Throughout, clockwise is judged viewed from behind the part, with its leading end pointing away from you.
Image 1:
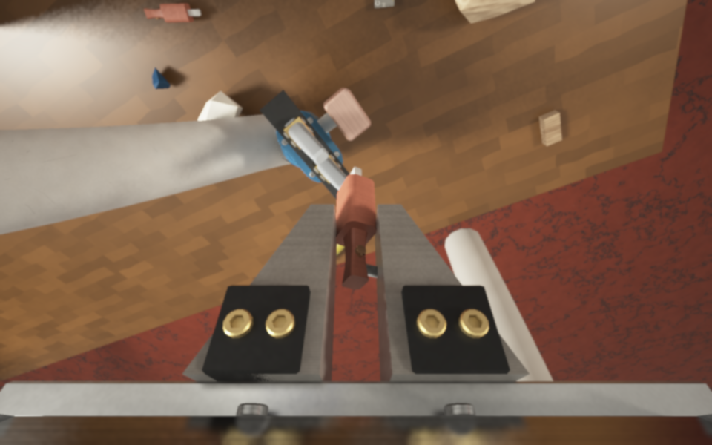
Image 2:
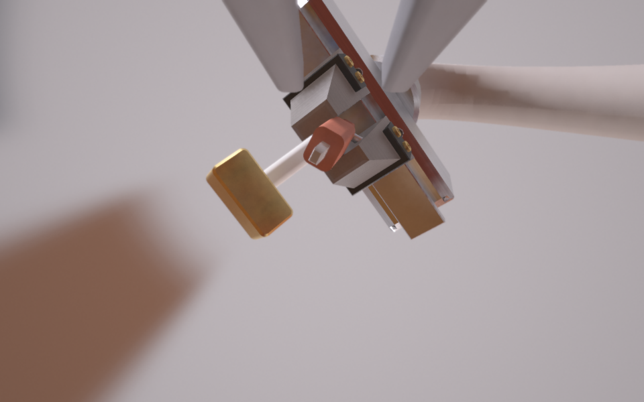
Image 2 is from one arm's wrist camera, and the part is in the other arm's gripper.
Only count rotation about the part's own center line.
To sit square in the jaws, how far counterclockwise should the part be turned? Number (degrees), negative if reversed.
+26
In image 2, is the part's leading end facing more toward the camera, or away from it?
toward
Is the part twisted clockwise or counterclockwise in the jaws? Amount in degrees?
clockwise, 26 deg
